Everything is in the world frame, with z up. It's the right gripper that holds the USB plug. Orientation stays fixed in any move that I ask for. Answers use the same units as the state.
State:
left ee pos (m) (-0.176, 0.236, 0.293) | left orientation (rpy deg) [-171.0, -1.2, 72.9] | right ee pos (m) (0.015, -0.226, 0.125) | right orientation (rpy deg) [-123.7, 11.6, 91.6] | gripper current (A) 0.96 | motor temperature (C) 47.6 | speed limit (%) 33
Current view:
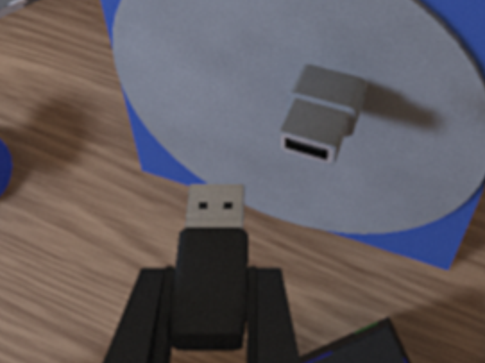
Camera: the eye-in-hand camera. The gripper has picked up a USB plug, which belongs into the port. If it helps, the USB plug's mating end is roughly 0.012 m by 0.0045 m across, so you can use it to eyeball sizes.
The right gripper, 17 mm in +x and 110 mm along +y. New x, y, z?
(0.032, -0.116, 0.125)
